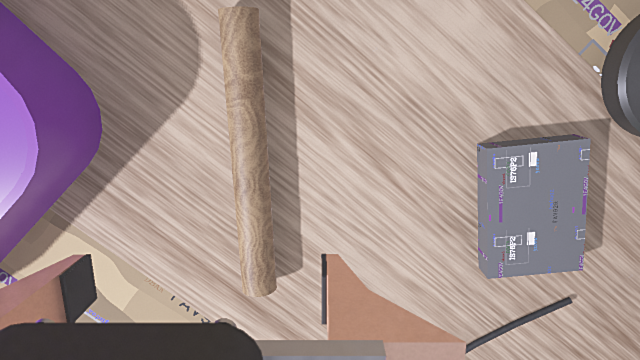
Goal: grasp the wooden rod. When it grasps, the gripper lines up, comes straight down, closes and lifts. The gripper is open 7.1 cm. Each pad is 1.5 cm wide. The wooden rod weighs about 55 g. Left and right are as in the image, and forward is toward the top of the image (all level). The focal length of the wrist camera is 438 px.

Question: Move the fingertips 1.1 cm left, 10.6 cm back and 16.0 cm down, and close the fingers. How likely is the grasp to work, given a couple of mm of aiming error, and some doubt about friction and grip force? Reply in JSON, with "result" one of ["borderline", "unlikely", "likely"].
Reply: {"result": "unlikely"}

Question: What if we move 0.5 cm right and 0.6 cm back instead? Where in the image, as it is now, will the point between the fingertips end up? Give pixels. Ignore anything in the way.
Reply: (224, 292)

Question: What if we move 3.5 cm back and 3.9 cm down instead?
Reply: (236, 307)
